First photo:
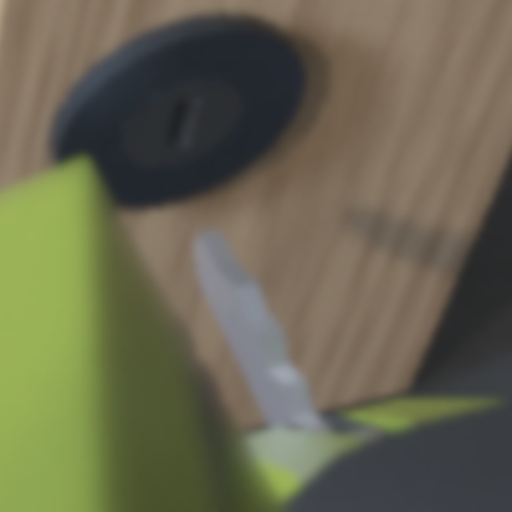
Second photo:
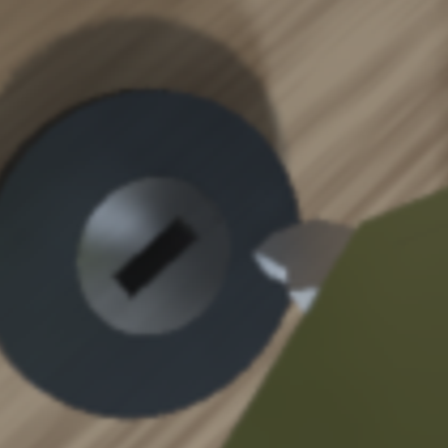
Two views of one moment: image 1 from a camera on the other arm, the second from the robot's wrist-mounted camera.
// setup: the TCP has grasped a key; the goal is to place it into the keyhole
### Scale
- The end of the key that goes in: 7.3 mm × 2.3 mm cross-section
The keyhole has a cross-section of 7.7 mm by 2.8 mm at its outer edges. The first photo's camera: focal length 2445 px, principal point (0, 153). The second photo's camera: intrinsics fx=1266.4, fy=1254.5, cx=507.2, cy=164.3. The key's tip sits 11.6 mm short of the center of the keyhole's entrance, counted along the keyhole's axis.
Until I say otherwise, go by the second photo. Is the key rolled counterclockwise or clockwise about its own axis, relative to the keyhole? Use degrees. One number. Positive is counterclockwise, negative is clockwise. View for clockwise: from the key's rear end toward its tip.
-1
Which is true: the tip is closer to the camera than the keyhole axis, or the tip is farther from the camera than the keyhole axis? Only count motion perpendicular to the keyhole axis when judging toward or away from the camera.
farther
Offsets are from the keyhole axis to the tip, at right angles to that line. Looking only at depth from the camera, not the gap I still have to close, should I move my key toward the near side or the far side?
Toward the near side.
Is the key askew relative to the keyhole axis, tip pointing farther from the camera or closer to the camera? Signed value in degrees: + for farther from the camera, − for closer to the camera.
0
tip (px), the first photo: (206, 238)
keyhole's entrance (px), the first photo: (182, 124)
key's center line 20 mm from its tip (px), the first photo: (286, 396)
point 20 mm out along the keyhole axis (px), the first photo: (260, 274)
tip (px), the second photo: (270, 254)
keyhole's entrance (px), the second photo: (156, 256)
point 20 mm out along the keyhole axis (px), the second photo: (276, 299)
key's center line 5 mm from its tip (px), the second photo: (303, 264)
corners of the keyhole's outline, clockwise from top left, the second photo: (110, 276), (181, 213), (200, 236), (131, 299)
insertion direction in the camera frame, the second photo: [-0.64, -0.10, 0.77]
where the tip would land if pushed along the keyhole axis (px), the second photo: (203, 233)
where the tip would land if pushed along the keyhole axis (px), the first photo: (162, 153)
